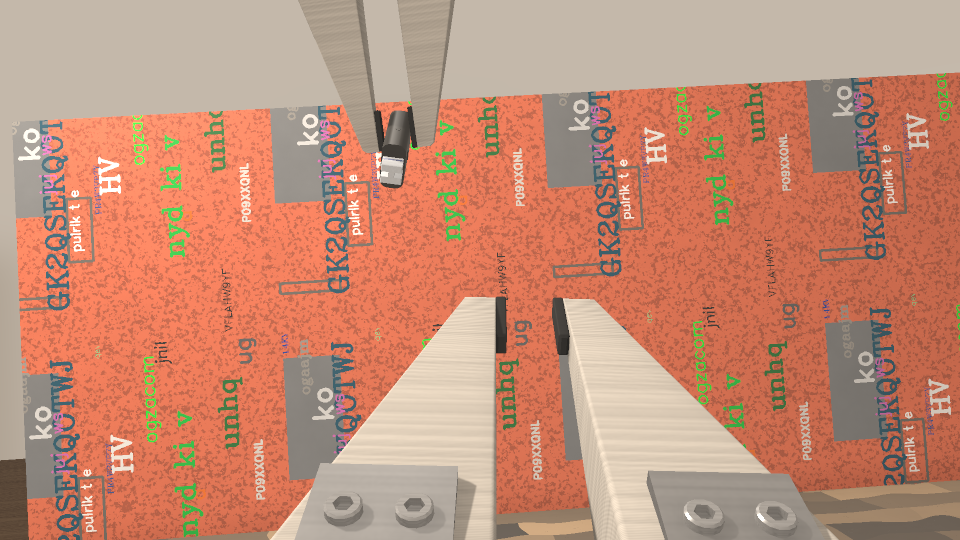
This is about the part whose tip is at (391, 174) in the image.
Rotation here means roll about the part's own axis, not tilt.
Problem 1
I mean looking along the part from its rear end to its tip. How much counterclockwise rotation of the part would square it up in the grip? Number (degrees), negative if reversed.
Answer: -16

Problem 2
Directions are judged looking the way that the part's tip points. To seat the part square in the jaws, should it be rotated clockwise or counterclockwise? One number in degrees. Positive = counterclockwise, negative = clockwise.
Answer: -16

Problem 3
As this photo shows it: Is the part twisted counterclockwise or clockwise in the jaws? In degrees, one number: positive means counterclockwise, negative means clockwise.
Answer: -16
